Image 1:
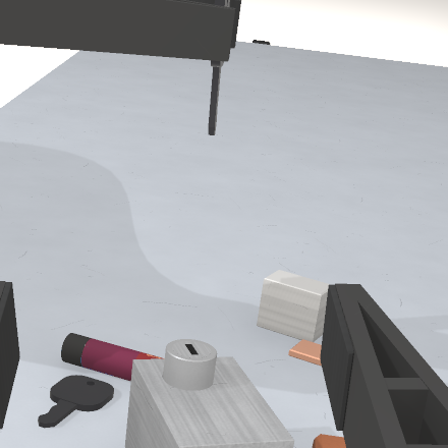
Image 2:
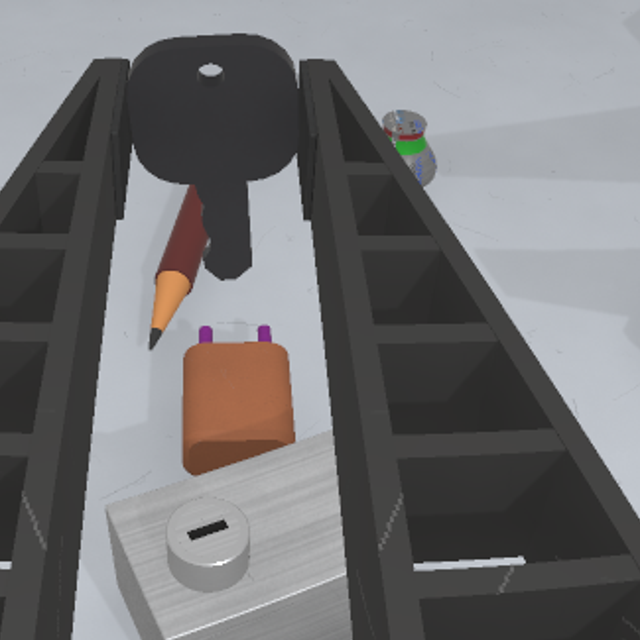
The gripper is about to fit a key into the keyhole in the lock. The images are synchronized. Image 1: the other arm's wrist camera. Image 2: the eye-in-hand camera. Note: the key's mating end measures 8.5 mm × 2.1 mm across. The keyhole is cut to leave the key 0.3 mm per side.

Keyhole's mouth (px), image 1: [191, 349]
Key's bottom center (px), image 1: [211, 134]
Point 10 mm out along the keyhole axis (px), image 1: [194, 324]
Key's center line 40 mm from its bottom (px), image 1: [222, 3]
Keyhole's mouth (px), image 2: [207, 530]
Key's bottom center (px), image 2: [227, 275]
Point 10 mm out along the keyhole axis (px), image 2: [207, 505]
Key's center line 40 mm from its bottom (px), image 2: [211, 78]
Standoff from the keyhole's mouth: 79.9 mm
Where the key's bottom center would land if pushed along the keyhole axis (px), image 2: [227, 536]
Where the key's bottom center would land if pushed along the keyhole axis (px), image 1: [185, 353]
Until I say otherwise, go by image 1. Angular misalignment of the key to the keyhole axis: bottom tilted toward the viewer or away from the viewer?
Toward
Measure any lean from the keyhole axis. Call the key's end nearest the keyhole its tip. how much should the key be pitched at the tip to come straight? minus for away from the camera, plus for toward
-4°
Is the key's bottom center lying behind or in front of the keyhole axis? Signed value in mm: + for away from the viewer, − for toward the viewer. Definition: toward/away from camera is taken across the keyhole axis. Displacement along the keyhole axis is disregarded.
-4.4
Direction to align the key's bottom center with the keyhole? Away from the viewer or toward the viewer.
Away
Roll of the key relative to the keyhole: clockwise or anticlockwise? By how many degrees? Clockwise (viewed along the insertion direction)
Clockwise, 23°
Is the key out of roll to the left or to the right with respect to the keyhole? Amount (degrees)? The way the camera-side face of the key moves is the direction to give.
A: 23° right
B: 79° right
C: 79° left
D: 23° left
D
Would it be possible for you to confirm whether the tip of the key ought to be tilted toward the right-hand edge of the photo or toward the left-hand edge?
It ought to be tilted toward the left-hand edge.
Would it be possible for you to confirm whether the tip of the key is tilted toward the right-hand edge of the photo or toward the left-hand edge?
It is tilted toward the right-hand edge.
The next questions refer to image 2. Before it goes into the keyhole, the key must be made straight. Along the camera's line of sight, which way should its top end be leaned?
Away from the camera
